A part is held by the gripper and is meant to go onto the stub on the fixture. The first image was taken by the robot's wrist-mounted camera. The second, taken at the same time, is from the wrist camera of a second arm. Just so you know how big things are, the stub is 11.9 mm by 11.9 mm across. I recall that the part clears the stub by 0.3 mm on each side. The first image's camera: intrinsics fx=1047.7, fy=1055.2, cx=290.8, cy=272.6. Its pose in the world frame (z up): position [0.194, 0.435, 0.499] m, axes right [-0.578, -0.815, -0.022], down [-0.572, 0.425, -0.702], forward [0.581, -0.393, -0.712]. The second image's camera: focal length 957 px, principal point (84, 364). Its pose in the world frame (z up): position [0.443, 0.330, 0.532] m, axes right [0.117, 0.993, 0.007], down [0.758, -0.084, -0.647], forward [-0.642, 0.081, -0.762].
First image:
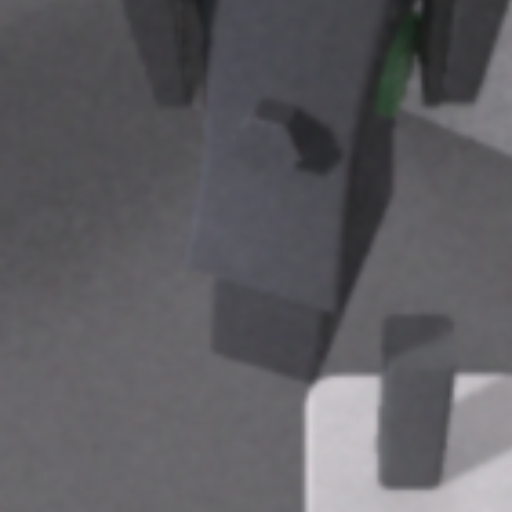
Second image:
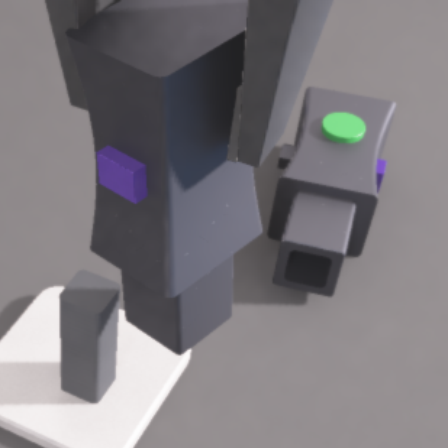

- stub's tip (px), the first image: (420, 341)
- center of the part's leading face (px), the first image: (279, 330)
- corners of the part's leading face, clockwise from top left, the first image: (246, 277), (347, 308), (314, 387), (207, 352)
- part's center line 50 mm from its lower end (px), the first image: (308, 80)
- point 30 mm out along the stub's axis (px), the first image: (433, 208)
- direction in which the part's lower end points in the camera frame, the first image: [-0.09, 0.70, 0.70]
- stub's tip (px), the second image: (89, 291)
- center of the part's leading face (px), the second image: (178, 317)
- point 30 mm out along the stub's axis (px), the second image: (91, 195)
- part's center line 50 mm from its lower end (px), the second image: (173, 137)
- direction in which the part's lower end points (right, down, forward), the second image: [0.09, 0.68, 0.73]
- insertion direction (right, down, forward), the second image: [-0.01, 0.65, 0.76]
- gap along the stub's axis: 3.0 mm
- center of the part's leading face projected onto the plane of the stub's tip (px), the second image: (177, 326)
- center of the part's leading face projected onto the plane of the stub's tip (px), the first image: (279, 341)

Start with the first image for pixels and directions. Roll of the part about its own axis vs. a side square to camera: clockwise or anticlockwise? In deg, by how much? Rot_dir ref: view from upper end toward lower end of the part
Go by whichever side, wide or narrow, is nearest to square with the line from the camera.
clockwise, 14 degrees

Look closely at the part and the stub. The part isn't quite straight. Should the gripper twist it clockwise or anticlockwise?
anticlockwise

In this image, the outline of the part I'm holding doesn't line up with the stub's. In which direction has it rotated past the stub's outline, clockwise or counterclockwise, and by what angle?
Clockwise, 18°.

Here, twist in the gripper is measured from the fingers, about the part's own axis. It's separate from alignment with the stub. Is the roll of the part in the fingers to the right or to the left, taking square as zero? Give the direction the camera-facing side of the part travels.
left

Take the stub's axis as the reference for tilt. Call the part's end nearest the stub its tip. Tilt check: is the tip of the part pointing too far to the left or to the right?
left

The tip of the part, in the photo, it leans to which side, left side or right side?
left

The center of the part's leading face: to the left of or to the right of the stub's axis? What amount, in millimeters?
left, 23.8 mm

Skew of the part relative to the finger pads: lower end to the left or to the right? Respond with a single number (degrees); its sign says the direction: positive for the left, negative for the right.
+6

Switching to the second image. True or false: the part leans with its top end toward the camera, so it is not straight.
False

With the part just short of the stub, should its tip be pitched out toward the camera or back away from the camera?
Back away from the camera

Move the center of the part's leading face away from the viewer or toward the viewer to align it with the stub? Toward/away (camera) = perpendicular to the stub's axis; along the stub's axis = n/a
away
